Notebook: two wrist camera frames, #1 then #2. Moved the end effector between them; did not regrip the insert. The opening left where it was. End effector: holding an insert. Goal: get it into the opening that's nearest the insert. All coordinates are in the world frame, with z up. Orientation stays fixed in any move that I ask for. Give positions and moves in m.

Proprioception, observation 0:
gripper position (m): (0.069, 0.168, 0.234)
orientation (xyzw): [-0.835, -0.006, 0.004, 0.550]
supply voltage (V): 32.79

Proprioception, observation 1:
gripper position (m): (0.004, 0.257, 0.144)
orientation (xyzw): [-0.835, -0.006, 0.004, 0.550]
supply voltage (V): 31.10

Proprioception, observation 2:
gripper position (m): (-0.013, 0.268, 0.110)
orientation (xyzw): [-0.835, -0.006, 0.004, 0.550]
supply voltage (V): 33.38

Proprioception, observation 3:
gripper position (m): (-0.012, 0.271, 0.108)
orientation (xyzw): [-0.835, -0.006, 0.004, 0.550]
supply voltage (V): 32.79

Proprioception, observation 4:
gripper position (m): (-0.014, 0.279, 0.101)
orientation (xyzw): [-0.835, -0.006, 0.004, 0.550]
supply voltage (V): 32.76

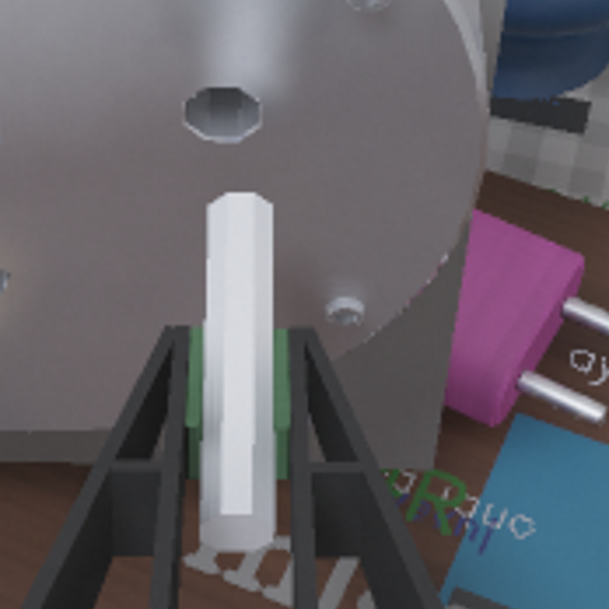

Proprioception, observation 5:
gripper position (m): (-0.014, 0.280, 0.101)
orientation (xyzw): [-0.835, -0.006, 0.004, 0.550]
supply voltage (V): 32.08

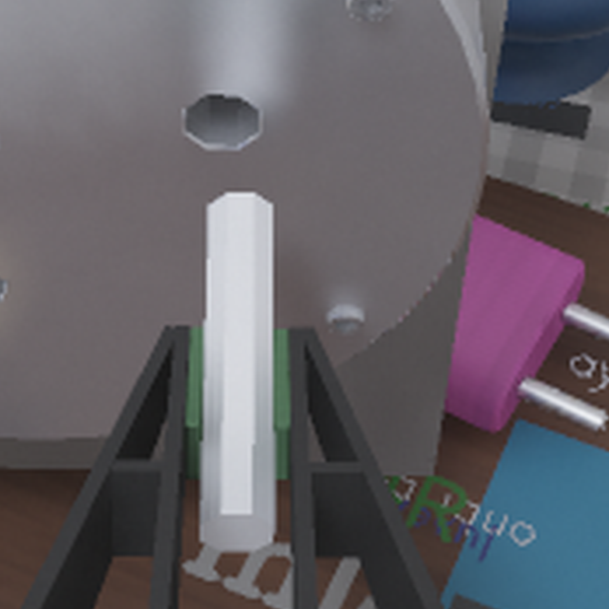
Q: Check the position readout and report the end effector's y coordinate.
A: 0.280
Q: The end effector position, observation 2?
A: (-0.013, 0.268, 0.110)
